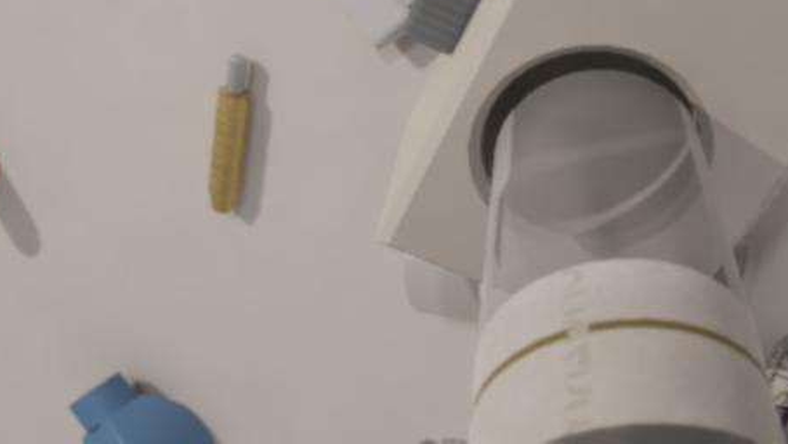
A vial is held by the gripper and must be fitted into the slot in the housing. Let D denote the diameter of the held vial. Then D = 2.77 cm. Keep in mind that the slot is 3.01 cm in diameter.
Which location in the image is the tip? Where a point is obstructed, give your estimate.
(597, 157)
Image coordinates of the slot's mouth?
(591, 156)
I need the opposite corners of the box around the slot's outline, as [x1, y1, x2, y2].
[480, 56, 701, 243]
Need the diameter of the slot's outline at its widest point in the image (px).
222
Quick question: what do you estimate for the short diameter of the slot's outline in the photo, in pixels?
186
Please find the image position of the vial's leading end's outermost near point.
(590, 76)
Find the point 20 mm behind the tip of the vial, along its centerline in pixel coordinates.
(606, 248)
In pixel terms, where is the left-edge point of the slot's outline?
(481, 164)
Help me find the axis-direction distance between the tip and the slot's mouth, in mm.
0.2
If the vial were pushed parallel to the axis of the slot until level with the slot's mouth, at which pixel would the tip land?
(597, 157)
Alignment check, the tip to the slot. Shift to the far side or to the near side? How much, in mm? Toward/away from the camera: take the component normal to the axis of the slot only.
0.3 mm to the near side
